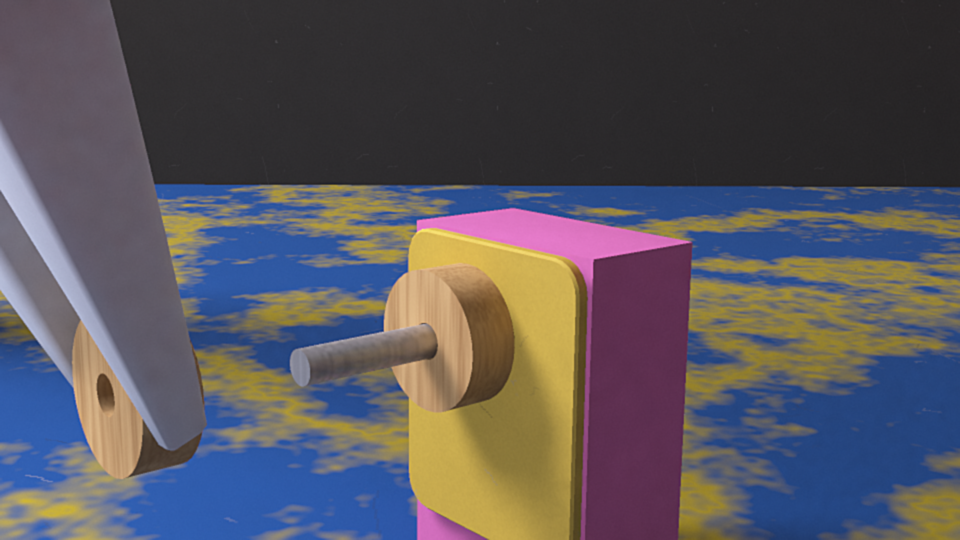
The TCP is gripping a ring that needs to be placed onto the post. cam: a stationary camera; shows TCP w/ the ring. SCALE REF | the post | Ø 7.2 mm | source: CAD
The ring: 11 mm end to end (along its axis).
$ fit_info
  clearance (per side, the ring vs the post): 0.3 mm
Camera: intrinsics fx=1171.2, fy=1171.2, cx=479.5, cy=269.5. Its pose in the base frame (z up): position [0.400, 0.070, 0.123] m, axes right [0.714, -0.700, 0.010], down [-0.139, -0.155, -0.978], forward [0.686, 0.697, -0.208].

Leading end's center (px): [166, 382]
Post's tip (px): [300, 367]
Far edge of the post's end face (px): [290, 369]
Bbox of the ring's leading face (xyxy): [131, 301, 205, 463]
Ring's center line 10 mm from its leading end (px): [113, 393]
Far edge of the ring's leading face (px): [134, 389]
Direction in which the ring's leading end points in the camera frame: [0.76, -0.13, 0.63]
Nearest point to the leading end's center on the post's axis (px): [183, 392]
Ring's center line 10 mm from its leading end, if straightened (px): [113, 393]
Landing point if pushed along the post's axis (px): [281, 359]
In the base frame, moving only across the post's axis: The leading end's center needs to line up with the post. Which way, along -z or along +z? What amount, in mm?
0.1 mm -z
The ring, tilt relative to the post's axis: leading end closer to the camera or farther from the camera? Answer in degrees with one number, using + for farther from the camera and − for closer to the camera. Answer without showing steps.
0
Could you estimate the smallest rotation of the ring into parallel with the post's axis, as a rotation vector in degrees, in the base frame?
[0, 0, 0]
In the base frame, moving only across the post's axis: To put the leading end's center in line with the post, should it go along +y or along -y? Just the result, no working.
-y
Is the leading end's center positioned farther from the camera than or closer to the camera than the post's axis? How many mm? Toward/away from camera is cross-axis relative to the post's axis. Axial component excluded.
6.4 mm farther
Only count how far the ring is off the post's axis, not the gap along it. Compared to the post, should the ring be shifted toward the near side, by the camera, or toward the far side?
Toward the near side, 6.4 mm.
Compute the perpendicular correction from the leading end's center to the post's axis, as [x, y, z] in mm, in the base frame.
[-0.5, -6.7, -0.1]
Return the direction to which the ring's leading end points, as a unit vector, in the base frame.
[1.00, -0.07, 0.00]
